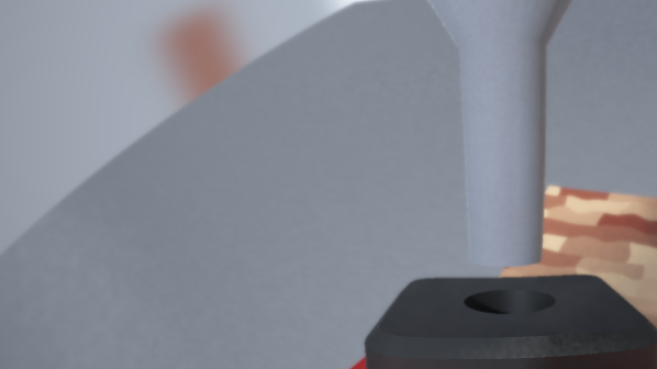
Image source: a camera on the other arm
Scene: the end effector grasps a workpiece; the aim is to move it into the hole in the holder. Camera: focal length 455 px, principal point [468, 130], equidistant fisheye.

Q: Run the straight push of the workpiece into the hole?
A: No. Shift the workpiece 8 mm away from the viewer. Then push it straight in.

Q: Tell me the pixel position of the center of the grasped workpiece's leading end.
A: [506, 259]

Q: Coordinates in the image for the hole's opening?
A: [509, 300]

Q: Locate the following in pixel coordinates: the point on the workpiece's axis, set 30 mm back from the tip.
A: [503, 66]

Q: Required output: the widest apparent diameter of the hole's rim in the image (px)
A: 92 px

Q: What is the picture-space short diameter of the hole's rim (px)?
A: 25 px

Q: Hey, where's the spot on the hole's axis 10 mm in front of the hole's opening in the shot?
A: [509, 244]

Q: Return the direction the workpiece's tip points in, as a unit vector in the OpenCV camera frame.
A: [0.01, 1.00, -0.09]

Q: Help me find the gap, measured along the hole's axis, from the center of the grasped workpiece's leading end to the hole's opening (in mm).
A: 9 mm

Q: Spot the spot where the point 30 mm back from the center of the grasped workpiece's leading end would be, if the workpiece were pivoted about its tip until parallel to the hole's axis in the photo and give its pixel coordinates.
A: [502, 67]

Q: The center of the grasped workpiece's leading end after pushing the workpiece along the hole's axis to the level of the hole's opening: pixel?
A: [506, 314]

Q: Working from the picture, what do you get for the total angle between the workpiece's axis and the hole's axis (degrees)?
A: 0.5 degrees
